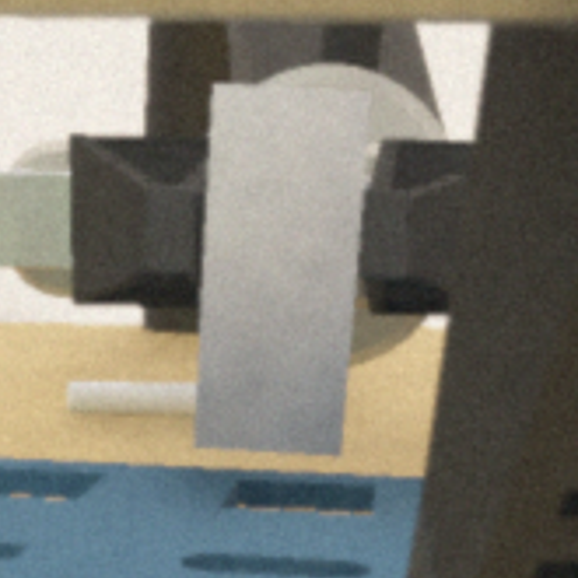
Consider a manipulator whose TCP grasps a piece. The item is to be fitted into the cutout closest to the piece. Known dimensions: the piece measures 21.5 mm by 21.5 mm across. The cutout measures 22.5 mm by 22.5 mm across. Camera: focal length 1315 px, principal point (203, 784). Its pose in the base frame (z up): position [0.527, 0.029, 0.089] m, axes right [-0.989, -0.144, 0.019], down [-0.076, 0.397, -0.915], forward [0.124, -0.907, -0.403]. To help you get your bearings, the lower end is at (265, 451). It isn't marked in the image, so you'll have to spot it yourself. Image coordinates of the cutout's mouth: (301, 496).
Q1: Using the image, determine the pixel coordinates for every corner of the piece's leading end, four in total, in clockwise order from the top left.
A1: (193, 447), (197, 446), (330, 454), (341, 456)
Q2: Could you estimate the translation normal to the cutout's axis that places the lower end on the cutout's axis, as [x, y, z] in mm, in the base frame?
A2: [-5.7, -2.6, 0.0]
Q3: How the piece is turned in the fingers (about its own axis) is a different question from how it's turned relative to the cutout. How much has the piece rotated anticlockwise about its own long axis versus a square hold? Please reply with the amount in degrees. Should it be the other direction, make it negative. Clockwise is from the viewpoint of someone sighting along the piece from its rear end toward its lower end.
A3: 7
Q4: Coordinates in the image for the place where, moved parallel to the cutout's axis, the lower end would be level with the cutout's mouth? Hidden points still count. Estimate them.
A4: (263, 497)
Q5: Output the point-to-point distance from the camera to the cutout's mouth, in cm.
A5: 21.1 cm
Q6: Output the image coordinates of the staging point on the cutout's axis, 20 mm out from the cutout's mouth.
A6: (308, 362)
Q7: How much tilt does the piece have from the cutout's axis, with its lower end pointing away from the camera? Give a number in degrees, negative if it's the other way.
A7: -9
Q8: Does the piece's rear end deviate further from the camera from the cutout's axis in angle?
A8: yes
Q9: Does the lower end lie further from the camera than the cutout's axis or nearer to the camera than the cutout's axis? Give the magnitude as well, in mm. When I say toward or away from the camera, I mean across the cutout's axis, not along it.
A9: Hard to tell from this view: somewhere between 7.0 mm nearer and 5.0 mm further. A closer look or another angle would help.
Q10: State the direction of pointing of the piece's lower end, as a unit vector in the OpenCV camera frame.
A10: [-0.06, 0.96, 0.26]
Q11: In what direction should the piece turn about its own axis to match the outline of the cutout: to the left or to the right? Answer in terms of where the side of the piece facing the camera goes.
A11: left
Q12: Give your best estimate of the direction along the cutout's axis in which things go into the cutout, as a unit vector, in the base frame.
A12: [0.00, 0.00, -1.00]
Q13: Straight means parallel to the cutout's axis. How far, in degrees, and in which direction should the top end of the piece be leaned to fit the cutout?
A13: 2° to the left
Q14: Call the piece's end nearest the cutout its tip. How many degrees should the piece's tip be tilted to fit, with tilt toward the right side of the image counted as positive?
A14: 2°
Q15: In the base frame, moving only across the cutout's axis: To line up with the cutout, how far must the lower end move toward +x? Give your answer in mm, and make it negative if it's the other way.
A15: -5.7
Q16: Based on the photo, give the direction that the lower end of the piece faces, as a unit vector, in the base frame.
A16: [0.02, 0.16, -0.99]
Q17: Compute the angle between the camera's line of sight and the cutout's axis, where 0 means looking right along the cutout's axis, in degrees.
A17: 79°
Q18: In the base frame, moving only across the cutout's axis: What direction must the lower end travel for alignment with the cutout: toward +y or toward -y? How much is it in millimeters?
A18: Can't tell exactly from this view: probably between 7.0 mm -y and 5.0 mm +y. A closer look or another angle would help.
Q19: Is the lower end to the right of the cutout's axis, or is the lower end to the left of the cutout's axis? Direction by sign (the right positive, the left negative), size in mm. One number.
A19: -5.9
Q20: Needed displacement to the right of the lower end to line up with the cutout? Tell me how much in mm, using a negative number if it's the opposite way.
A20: 5.9
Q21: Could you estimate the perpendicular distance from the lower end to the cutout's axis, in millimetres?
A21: 6.2 mm
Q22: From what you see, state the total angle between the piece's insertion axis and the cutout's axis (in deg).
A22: 9°
